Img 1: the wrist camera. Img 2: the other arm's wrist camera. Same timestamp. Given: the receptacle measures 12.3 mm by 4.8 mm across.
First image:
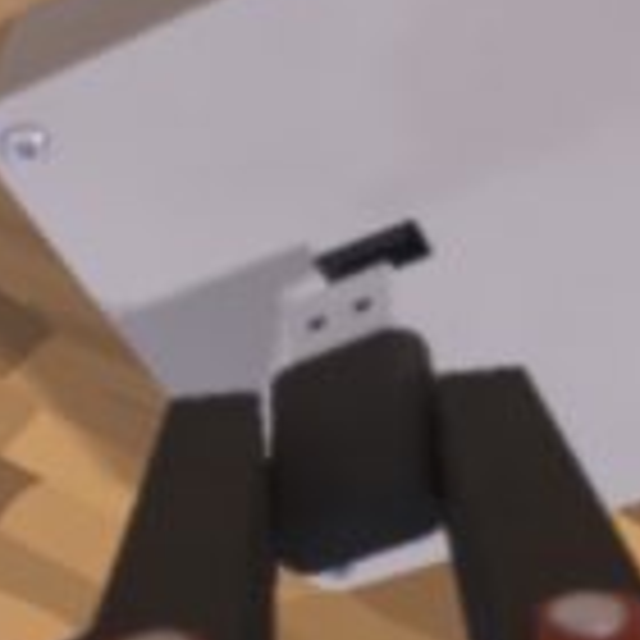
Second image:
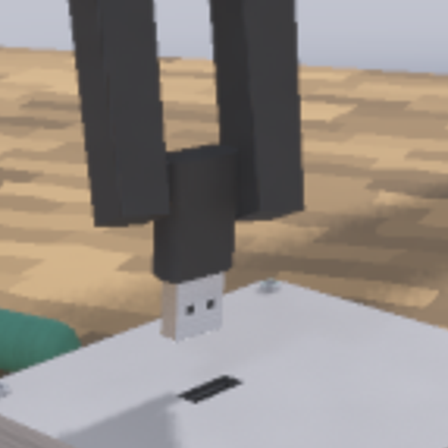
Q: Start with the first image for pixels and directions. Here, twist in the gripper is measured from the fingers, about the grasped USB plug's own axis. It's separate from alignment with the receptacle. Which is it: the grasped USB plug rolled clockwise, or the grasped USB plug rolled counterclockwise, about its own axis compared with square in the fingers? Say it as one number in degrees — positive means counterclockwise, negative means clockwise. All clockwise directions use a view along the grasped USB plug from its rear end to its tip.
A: 23
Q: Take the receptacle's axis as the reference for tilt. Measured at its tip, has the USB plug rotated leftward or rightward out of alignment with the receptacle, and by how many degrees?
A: Leftward, 5°
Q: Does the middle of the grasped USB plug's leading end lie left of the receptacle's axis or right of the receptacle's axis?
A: left
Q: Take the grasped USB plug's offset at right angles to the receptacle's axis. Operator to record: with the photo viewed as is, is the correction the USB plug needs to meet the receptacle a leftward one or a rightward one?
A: Rightward
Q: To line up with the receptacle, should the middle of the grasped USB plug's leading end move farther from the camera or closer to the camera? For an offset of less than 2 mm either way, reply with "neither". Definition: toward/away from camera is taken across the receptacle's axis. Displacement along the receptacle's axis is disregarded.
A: farther
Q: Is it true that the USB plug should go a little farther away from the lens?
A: Yes
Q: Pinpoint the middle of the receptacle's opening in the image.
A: (373, 256)
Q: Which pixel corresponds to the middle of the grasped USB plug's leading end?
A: (347, 295)
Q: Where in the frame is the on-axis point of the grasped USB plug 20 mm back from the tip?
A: (352, 423)
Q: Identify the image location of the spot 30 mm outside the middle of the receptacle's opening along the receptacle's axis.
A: (361, 434)
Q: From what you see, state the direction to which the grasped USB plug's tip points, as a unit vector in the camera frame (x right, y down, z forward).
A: [-0.02, -0.71, 0.70]
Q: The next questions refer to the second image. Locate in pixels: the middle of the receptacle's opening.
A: (210, 389)
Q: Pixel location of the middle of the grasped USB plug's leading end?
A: (191, 332)
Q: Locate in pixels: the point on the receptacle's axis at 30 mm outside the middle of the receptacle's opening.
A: (203, 238)
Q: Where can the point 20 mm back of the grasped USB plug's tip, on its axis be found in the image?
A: (194, 231)
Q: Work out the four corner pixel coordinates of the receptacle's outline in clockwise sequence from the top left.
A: (178, 395), (224, 376), (242, 382), (195, 402)
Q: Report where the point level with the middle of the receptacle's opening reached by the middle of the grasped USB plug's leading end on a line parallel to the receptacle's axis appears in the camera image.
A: (194, 385)
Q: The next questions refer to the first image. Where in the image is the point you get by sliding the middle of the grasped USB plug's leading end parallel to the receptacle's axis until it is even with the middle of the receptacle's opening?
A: (351, 235)
